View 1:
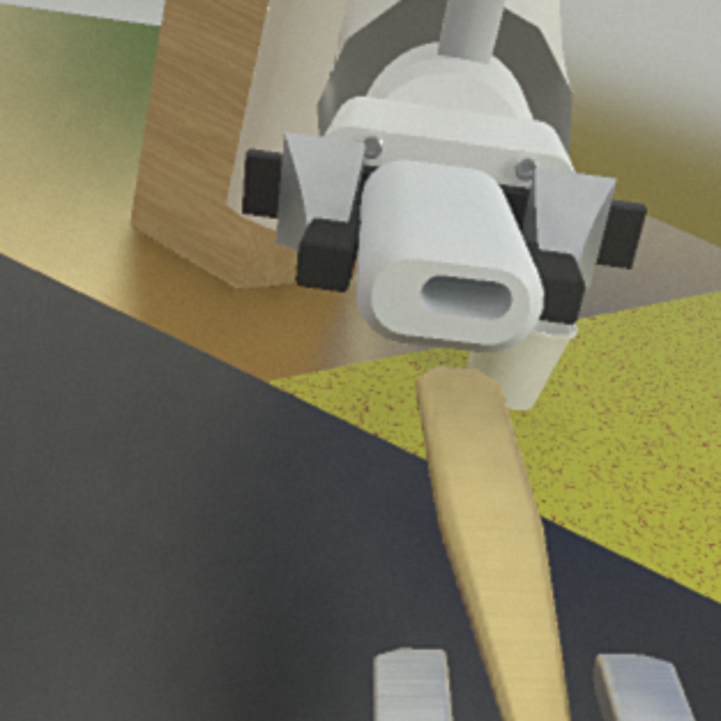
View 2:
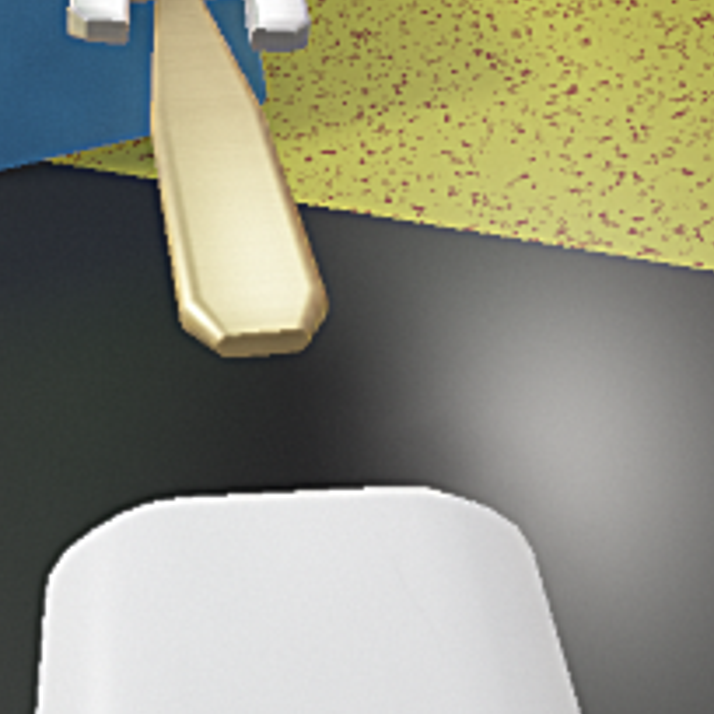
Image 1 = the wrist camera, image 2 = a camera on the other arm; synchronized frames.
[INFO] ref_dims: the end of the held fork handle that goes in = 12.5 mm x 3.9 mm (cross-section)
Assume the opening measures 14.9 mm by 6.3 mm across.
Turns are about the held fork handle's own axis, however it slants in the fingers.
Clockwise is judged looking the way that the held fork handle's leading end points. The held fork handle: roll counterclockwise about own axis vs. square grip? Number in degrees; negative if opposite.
-5
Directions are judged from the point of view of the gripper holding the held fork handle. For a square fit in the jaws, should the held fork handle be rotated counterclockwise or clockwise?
Counterclockwise
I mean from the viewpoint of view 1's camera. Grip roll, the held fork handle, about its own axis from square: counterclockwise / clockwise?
Clockwise
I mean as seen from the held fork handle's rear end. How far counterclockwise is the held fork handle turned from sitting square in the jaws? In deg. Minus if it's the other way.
-5
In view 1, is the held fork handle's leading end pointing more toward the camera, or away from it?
Away
